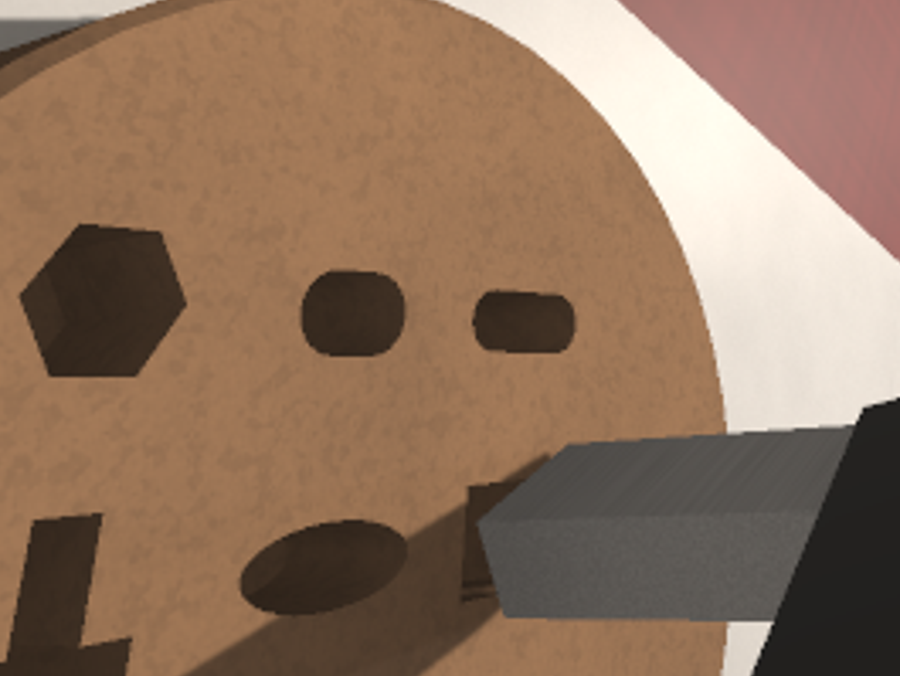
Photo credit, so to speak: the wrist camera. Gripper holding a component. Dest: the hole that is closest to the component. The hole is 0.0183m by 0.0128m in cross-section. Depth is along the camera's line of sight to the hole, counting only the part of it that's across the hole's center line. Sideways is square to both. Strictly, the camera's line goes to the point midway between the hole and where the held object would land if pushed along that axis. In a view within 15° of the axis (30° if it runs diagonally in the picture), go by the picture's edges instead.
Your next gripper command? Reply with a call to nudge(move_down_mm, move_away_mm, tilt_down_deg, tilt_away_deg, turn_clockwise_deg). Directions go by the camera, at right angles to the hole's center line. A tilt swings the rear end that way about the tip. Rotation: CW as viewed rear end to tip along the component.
nudge(0.8, -1.9, 0, 0, 26)
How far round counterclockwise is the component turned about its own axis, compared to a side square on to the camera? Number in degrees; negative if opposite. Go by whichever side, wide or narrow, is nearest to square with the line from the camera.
31
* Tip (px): (538, 526)
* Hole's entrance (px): (517, 534)
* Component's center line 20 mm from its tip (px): (663, 522)
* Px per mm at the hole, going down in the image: 8.7
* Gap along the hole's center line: 1.7 mm
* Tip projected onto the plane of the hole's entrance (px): (527, 526)
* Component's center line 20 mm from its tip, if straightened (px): (663, 522)
